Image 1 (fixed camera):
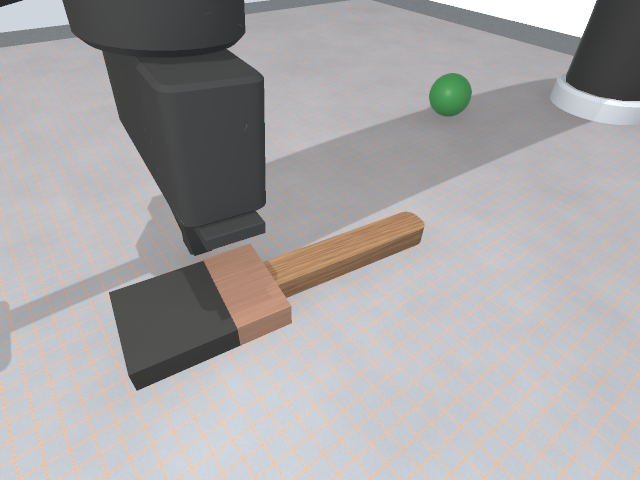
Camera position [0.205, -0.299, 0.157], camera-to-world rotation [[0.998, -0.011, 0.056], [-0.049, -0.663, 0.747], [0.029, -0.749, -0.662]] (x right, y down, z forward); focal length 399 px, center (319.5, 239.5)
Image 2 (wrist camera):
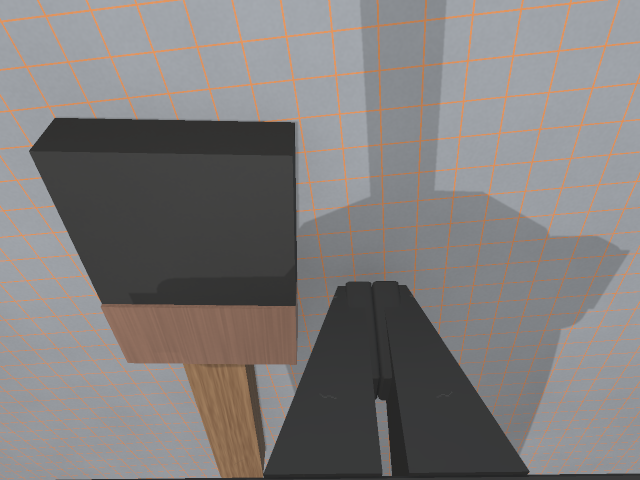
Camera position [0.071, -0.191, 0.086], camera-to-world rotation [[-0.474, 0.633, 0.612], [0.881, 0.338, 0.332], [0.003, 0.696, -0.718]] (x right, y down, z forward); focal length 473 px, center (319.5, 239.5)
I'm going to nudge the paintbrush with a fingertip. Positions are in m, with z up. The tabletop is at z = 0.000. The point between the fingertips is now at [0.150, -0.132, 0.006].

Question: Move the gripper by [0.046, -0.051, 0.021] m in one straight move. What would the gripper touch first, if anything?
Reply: The paintbrush

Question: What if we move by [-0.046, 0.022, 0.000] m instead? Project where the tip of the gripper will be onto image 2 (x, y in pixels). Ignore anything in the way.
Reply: [569, 205]

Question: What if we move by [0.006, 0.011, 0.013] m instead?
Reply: [398, 358]

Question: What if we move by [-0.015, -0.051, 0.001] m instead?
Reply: [203, 185]
